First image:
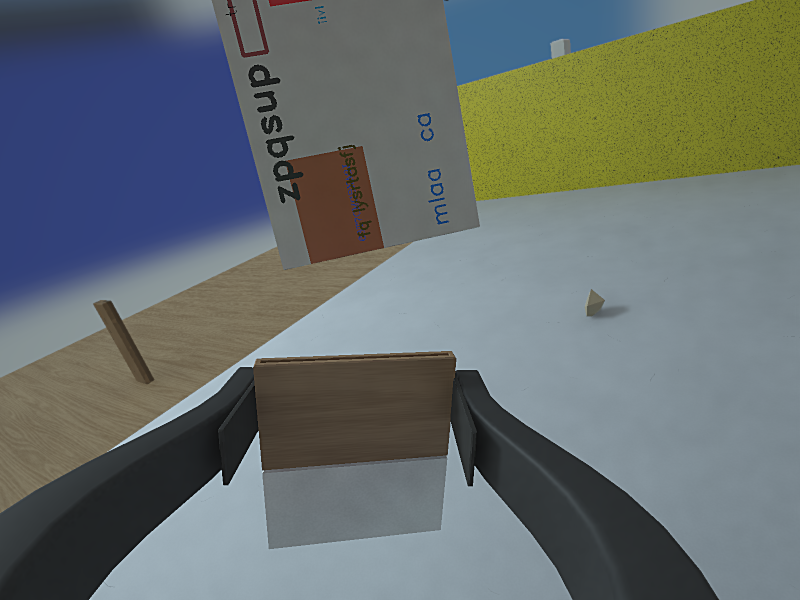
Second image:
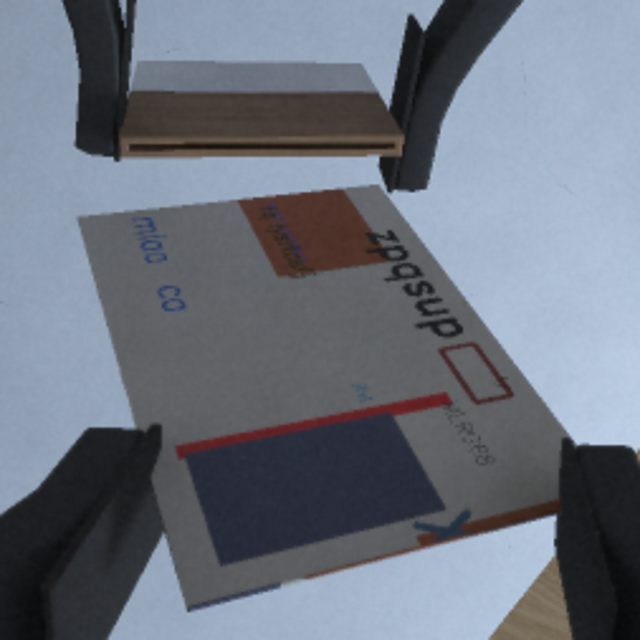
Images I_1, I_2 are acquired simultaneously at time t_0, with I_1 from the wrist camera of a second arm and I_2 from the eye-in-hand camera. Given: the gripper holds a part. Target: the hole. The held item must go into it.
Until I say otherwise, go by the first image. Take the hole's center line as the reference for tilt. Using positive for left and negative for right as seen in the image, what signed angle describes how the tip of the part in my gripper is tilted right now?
-13°
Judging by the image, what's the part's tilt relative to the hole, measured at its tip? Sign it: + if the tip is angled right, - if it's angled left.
13°
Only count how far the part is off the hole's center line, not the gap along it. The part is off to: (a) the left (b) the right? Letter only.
b
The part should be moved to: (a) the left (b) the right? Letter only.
a
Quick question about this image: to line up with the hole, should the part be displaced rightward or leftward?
It should be displaced leftward.
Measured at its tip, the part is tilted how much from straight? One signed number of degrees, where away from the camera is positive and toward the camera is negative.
-8°
